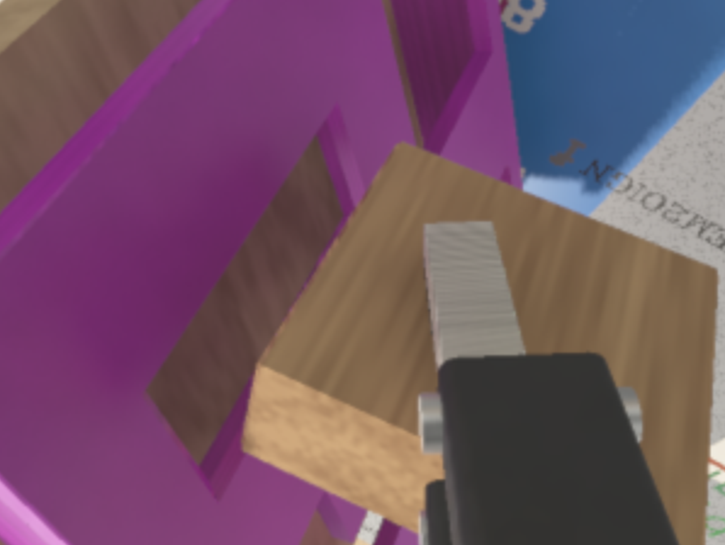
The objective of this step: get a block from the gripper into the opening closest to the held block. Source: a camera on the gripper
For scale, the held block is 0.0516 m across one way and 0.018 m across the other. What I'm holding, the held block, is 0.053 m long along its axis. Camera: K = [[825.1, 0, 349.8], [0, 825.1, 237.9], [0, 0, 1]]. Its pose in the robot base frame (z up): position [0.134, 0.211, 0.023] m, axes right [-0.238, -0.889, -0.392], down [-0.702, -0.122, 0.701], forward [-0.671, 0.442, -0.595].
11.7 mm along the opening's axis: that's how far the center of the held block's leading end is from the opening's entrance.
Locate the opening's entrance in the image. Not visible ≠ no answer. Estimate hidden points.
[282, 288]
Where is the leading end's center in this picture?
[326, 277]
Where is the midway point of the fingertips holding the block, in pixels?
[454, 321]
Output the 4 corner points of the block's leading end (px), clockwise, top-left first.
[395, 145], [372, 220], [241, 441], [257, 362]
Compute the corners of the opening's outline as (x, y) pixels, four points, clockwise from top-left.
[335, 117], [367, 218], [220, 485], [156, 391]
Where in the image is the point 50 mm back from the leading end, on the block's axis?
[659, 421]
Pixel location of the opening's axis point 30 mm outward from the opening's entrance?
[460, 319]
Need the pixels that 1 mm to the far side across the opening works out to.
3.2
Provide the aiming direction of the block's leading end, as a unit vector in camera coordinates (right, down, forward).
[-0.91, -0.39, 0.14]
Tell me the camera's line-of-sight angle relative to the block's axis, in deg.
82 deg
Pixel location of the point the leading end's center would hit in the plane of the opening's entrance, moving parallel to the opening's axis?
[258, 266]
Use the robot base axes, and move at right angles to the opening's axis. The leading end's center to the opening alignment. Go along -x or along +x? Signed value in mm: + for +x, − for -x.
-8.1
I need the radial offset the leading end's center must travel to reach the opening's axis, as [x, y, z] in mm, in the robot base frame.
[-8.1, 0.0, -2.7]
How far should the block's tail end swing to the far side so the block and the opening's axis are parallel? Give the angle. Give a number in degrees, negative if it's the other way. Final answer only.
-19
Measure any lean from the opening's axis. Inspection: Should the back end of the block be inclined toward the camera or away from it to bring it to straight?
The back end should be inclined 19° toward the camera.
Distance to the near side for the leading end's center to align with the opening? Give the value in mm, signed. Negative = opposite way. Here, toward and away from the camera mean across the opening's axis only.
-8.1
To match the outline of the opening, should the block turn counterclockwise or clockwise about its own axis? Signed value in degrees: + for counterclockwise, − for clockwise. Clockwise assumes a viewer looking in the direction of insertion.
+10
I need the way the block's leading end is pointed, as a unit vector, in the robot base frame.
[0.40, 0.92, 0.00]
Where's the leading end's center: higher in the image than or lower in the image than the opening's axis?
higher
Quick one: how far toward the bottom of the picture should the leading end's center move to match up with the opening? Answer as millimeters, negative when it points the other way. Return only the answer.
+2.8
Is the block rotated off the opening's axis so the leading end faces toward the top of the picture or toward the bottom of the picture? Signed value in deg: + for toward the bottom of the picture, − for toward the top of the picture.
-14
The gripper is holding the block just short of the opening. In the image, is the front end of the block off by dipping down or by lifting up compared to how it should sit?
up
